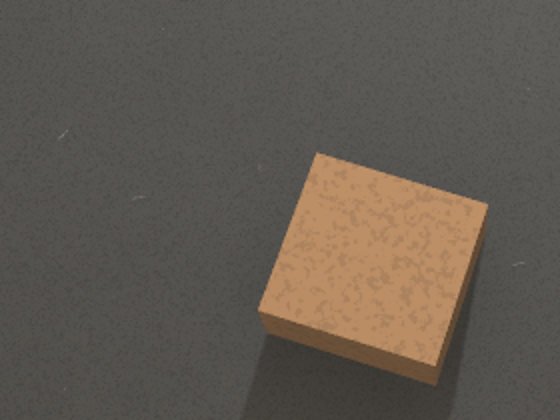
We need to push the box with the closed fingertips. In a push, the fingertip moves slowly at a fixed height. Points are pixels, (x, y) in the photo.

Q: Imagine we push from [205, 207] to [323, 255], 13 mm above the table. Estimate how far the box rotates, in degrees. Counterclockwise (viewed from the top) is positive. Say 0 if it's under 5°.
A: 0
